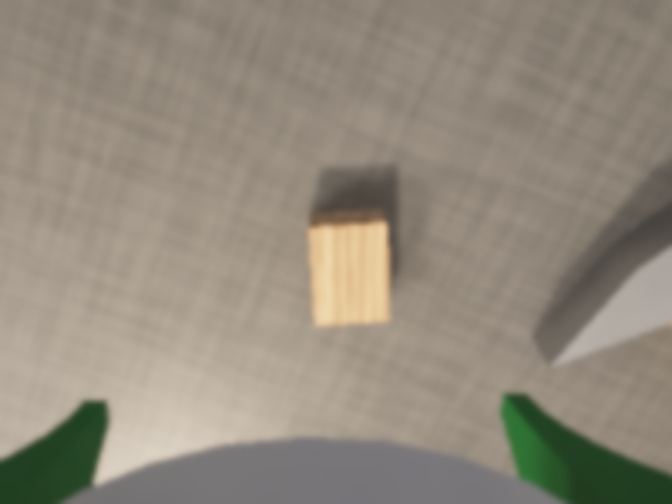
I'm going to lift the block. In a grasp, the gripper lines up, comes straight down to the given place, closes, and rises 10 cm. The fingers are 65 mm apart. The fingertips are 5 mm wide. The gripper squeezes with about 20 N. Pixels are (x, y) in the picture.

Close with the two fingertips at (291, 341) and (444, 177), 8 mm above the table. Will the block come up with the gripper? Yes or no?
Yes
